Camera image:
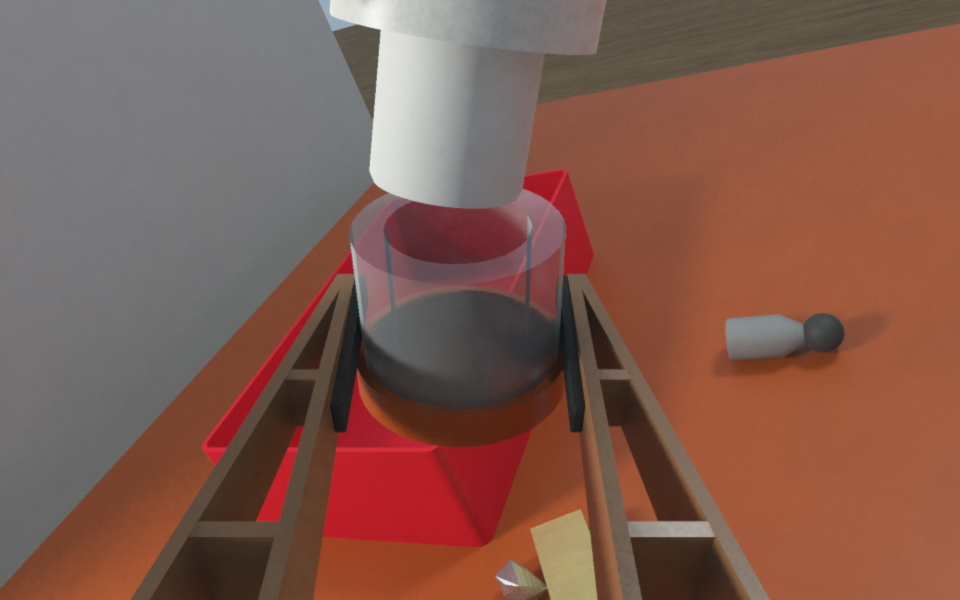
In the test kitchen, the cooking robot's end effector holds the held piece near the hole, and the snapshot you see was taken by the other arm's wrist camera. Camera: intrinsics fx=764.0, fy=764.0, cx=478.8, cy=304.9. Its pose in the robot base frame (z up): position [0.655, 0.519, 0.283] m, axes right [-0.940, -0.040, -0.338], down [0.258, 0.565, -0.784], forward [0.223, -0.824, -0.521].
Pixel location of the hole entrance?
[457, 225]
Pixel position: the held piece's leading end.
[445, 185]
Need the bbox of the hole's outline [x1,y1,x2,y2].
[384, 193, 531, 264]
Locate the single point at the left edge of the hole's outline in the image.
[383, 228]
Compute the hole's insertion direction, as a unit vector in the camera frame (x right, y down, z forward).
[0.01, 0.82, 0.57]
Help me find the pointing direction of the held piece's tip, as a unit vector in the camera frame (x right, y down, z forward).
[-0.14, 0.91, 0.40]
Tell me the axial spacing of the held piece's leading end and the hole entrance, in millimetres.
6.8 mm
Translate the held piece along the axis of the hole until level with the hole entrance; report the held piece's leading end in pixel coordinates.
[447, 229]
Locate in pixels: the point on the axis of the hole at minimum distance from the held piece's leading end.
[456, 182]
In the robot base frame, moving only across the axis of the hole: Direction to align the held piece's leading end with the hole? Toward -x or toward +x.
-x
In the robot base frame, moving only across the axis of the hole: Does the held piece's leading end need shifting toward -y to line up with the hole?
yes
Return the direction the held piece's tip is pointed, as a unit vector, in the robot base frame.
[0.45, 0.19, -0.87]
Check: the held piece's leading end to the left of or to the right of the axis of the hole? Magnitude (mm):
left, 1.5 mm
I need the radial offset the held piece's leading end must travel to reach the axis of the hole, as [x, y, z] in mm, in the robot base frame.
[-1.3, -1.1, -0.5]
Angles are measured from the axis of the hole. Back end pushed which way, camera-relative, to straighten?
Toward the camera.
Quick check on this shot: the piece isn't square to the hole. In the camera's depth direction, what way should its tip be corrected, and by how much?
Away from the camera, 10.1°
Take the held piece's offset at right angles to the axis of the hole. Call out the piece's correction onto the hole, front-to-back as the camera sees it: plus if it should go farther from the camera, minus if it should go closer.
+1.0 mm
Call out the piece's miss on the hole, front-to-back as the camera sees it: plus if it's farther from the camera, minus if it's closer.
-1.0 mm
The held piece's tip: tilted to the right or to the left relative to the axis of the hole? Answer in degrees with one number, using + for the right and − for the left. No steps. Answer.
-9.1
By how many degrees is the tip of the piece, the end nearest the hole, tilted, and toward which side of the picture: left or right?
9.1° to the left
